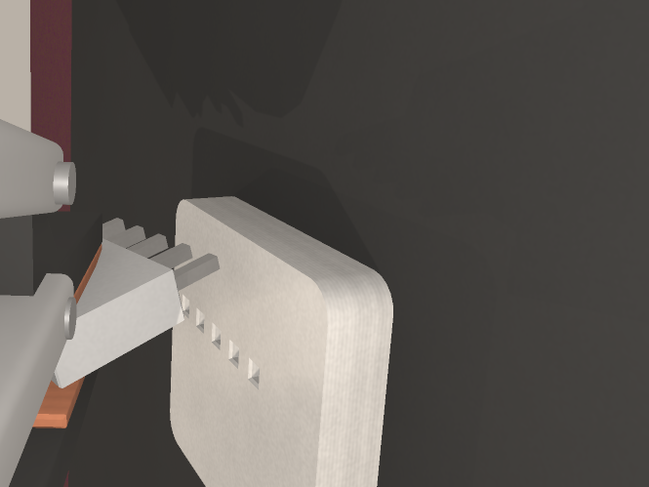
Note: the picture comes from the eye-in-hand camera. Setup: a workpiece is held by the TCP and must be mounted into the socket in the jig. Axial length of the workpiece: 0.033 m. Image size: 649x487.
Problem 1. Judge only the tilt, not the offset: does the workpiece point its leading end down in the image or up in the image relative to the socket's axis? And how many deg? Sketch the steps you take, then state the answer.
Leading end at x=163, y=240
10 mm back along its center line: x=118, y=262
If it were straight, that would be at x=111, y=245
The difference has a component of 17.9 px down in the image
At about 5.55 px/mm, that's 17.9 / 5.55 = 3.2 mm
Its back end leans asin(3.2 / 10) = 19° that way, so its leading end points up in the image
Answer: Up, 19 deg
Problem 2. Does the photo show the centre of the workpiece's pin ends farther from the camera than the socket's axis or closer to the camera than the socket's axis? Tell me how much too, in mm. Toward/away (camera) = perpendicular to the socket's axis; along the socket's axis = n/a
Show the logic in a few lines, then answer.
Leading end at x=163, y=240, socket at x=216, y=336
Gap along the axis ≈ 10.3 mm
Pushed straight in, it lands at x=213, y=236
Its miss has a component of 9.1 px closer to the camera
Scale that way ≈ 2.03 px/mm
Offset = 9.1 / 2.03 = 4.5 mm
Answer: Closer, 4.5 mm
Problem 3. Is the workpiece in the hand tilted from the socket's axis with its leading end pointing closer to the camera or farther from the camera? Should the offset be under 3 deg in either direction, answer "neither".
Farther
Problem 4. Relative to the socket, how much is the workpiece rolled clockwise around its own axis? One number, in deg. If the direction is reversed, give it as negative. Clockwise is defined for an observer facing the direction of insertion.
-1
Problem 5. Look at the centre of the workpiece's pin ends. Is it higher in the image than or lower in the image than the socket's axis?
Higher
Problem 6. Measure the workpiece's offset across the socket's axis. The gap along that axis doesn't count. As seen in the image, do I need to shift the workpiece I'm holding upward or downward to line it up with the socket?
downward
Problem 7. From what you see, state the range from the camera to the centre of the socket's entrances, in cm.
14.1 cm
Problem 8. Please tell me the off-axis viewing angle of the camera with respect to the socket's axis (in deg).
67 deg
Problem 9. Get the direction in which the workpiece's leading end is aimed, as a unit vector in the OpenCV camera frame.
[0.78, -0.33, 0.53]
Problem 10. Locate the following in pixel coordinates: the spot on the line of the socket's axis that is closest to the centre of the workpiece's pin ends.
x=166, y=344
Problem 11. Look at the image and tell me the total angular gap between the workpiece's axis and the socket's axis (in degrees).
20 deg
